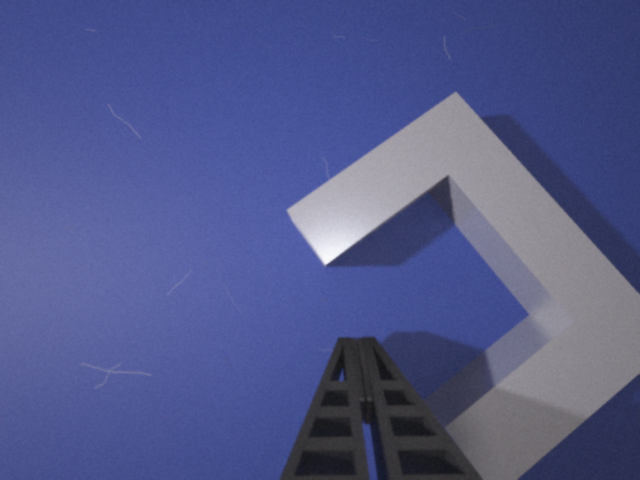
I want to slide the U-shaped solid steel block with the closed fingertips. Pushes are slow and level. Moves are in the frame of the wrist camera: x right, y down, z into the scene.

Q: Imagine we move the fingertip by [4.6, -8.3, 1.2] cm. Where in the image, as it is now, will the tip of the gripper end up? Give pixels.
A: [472, 115]

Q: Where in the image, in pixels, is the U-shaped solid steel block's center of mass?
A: [475, 260]

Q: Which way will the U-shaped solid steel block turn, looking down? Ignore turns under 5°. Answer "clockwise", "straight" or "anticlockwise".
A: clockwise

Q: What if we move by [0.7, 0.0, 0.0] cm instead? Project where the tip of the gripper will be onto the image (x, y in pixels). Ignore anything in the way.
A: [377, 349]

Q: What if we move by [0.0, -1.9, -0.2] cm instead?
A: [356, 291]
